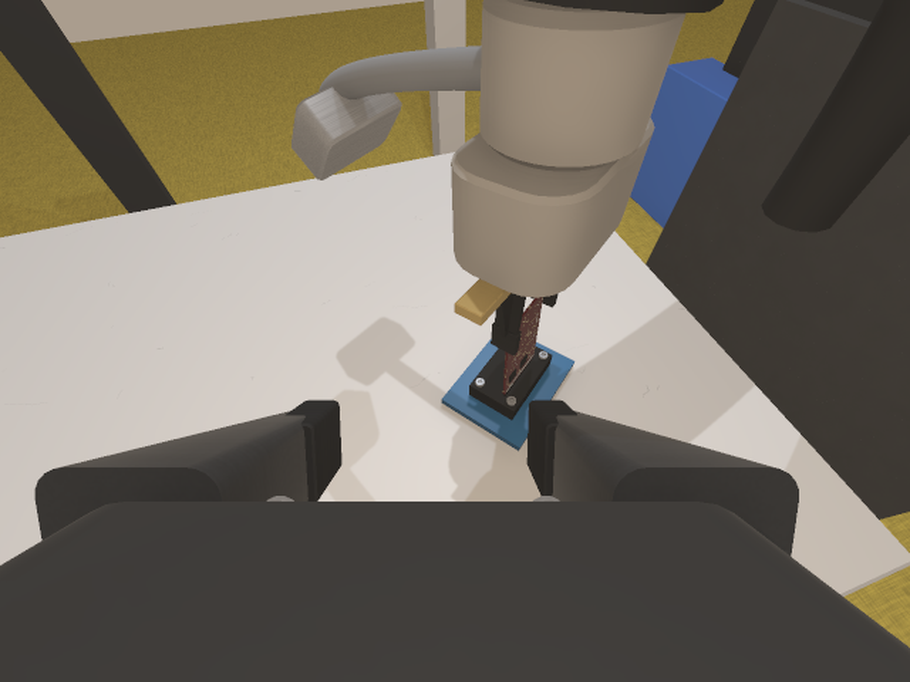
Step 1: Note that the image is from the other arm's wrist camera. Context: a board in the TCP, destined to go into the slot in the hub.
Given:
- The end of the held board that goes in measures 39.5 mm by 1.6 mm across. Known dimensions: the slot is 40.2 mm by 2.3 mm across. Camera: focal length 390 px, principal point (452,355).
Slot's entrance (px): (518,375)
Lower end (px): (518,374)
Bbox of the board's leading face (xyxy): [502, 354, 533, 394]
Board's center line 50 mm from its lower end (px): (524,327)
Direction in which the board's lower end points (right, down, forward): [0.07, 0.59, 0.80]
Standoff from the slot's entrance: 9 mm
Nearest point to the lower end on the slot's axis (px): (519,369)
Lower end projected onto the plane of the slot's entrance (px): (517,380)
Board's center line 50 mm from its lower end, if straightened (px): (528,329)
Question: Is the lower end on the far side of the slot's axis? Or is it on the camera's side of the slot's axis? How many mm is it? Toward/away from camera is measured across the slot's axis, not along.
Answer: Camera's side, 4 mm
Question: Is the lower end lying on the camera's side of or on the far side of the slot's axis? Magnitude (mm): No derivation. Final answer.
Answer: Camera's side, 4 mm
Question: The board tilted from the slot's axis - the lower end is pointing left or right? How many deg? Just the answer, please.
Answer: Right, 3°
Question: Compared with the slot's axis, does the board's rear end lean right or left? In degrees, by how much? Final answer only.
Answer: Left, 3°
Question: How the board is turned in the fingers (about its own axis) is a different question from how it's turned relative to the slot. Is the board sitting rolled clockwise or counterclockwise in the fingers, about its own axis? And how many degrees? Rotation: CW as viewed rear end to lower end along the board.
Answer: 0°
